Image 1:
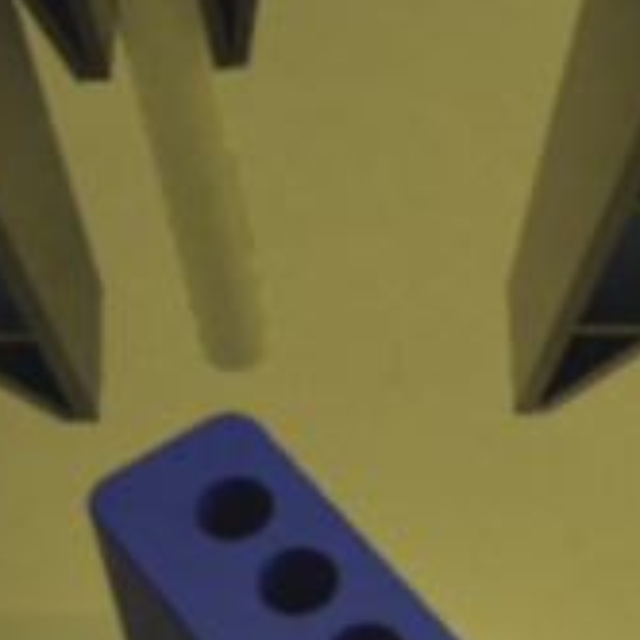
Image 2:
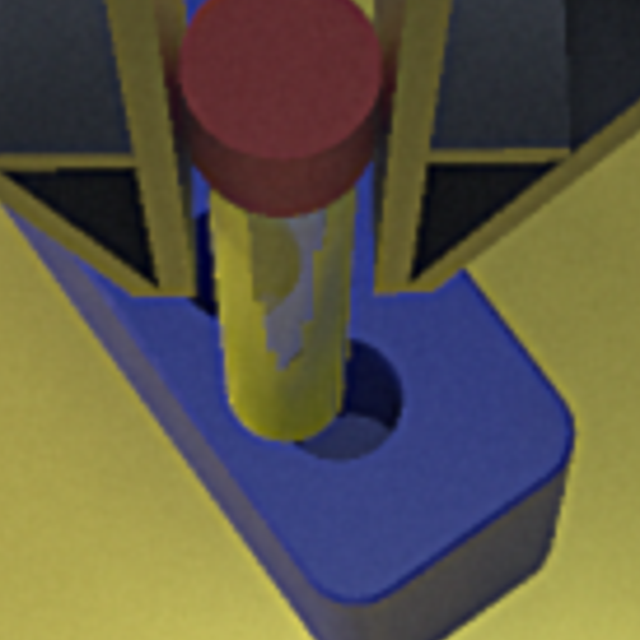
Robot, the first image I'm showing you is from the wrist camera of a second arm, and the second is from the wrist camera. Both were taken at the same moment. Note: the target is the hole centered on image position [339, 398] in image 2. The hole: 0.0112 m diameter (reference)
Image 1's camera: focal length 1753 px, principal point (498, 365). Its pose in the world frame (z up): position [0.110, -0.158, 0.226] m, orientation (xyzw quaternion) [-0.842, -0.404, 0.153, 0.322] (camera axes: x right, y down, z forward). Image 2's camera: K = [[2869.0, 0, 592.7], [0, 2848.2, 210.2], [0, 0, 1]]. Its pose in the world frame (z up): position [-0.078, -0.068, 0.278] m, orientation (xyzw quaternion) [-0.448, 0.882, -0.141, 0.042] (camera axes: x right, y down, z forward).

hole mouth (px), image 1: (234, 508)
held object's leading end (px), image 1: (238, 347)
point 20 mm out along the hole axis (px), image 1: (217, 414)
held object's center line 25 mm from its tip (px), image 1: (205, 208)
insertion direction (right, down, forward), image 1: [0.00, 0.67, 0.75]
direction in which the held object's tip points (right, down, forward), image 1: [0.04, 0.65, 0.76]
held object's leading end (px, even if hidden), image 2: (286, 388)
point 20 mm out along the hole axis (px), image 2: (331, 343)
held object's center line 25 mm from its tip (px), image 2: (284, 300)
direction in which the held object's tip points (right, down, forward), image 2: [-0.10, 0.30, 0.95]
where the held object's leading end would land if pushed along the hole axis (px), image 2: (301, 457)
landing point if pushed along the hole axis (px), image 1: (258, 477)
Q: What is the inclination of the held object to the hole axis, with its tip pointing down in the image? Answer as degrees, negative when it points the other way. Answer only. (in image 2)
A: 1
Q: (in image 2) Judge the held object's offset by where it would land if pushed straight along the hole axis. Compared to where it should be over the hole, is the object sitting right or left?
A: left
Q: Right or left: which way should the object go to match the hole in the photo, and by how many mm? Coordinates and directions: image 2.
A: Right, 3.1 mm
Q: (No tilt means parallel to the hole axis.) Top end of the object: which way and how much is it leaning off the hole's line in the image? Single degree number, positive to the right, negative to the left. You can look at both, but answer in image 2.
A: 3°
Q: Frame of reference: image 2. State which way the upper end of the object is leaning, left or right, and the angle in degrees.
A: Right, 3 degrees
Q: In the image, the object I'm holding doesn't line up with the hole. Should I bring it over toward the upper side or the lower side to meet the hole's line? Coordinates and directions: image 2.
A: upper
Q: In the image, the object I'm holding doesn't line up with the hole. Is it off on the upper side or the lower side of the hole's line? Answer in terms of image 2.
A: lower
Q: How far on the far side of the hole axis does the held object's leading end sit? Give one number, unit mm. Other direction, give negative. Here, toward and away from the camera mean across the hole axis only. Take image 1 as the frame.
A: 4.6
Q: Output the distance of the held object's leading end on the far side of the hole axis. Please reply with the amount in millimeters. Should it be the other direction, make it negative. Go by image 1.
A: 4.6
